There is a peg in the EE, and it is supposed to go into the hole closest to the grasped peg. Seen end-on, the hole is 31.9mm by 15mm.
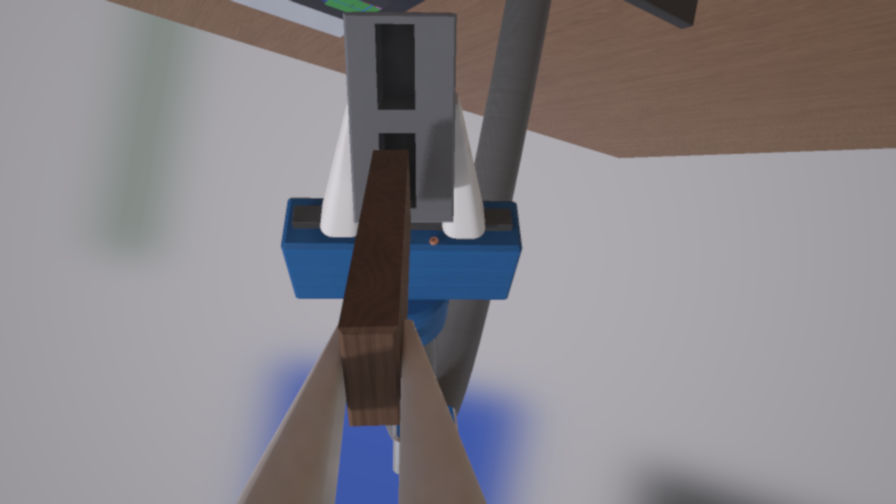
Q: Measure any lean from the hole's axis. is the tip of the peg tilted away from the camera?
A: no
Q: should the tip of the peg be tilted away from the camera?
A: yes
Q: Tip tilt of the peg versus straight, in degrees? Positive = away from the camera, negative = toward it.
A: -8°
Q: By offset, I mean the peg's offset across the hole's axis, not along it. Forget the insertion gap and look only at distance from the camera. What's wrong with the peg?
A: Too far from the camera.
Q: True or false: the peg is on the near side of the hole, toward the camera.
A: False
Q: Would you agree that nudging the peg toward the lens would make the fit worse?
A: No
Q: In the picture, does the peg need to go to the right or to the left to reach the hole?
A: It needs to go to the right.
